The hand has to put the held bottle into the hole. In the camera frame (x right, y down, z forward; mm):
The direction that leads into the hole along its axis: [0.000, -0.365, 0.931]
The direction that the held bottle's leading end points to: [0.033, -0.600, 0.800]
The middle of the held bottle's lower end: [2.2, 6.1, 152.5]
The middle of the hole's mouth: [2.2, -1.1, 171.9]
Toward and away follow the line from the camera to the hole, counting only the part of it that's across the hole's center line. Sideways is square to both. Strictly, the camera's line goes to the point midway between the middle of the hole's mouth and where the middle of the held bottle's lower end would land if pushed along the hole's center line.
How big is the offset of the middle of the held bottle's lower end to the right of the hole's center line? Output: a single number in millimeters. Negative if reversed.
0.0

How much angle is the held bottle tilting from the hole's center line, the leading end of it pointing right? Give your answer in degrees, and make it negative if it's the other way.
2

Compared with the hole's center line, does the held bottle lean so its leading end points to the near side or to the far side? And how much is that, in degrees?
near side, 15 deg
